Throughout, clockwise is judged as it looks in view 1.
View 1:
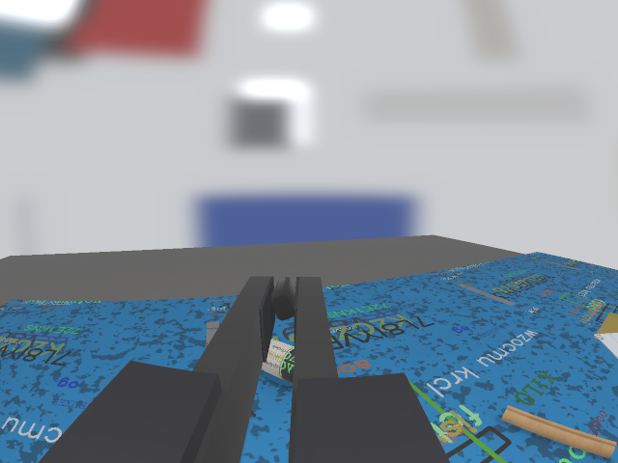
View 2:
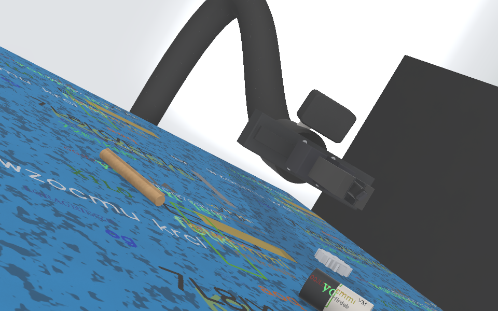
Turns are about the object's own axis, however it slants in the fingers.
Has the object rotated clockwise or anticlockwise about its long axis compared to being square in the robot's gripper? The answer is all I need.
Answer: anticlockwise

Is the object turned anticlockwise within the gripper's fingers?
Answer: yes
